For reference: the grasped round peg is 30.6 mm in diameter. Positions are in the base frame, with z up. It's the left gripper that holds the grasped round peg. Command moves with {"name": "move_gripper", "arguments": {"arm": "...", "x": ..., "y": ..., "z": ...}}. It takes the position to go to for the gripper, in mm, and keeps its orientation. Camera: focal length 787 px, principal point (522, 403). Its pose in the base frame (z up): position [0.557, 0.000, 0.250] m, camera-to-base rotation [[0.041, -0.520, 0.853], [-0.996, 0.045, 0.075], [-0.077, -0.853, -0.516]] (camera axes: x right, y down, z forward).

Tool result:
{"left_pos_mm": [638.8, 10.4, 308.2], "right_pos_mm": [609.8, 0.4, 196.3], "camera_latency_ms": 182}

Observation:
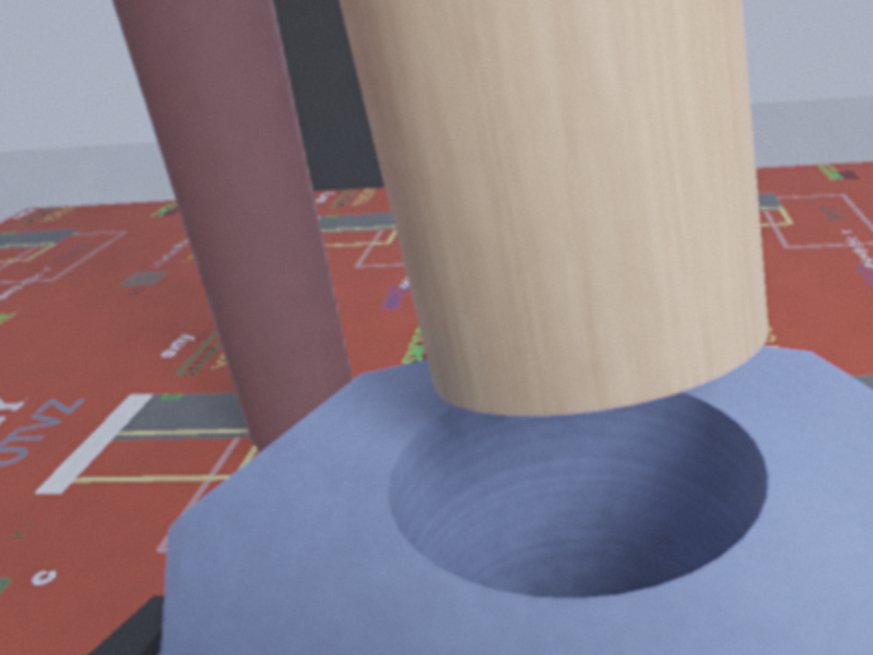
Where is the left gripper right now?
[638.8, 10.4, 308.2]
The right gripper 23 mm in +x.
{"name": "move_gripper", "arguments": {"arm": "right", "x": 632.8, "y": 0.4, "z": 196.3}}
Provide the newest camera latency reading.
182 ms
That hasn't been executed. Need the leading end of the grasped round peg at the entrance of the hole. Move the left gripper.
{"name": "move_gripper", "arguments": {"arm": "left", "x": 629.7, "y": 12.7, "z": 301.5}}
